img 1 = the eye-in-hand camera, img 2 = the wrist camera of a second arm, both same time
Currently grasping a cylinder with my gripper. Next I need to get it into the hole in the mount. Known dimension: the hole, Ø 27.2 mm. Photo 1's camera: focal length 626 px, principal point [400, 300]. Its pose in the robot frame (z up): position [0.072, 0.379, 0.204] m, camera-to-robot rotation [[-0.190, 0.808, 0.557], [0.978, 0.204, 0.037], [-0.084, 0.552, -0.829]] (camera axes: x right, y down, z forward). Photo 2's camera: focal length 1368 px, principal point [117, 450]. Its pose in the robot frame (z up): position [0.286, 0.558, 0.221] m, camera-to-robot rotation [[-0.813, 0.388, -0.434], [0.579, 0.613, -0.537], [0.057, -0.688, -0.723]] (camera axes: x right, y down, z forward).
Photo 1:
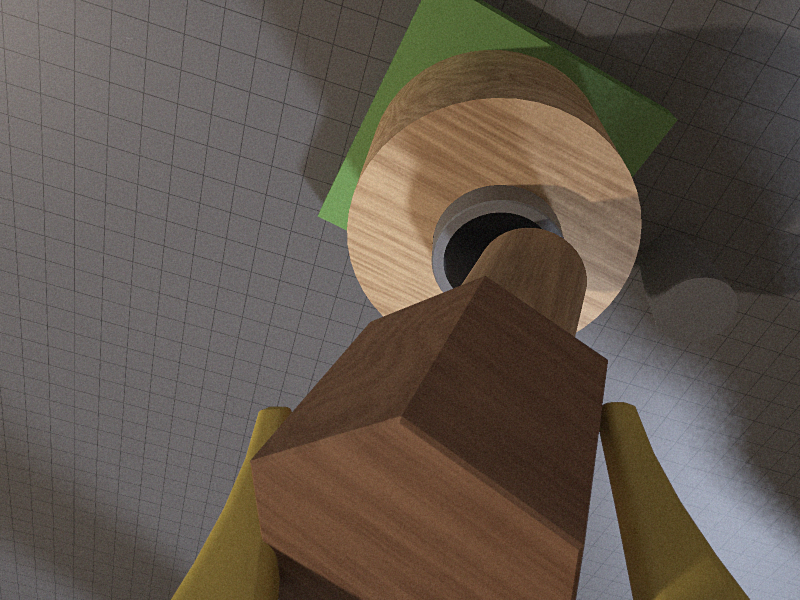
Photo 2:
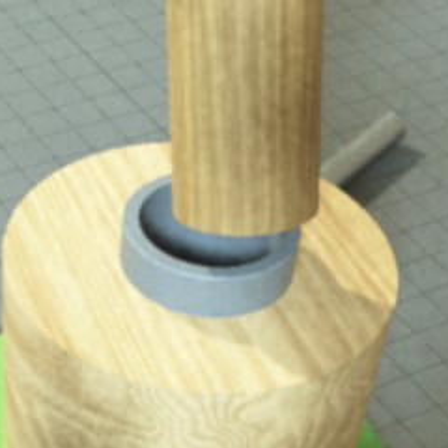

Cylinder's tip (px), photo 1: [530, 279]
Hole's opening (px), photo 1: [498, 262]
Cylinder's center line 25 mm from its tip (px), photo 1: [509, 327]
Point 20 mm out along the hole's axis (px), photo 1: [502, 307]
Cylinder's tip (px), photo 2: [245, 208]
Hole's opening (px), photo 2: [211, 221]
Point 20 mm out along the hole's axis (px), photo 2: [224, 128]
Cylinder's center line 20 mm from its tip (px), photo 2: [245, 97]
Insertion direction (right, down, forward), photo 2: [-0.06, 0.69, 0.72]
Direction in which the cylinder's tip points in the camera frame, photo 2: [0.05, 0.86, 0.51]
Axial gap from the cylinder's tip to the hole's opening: 7.0 mm
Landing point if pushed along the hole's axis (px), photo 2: [240, 239]
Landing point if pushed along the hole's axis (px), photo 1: [527, 264]
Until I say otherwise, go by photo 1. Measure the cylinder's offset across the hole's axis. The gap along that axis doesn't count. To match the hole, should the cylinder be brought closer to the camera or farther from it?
Closer
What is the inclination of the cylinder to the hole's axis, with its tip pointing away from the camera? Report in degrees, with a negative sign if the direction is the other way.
10.4
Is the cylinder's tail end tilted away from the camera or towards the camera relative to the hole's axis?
Towards
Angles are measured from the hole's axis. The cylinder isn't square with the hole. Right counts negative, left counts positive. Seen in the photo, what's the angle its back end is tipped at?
13.4°
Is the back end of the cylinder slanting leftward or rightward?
It slants leftward.
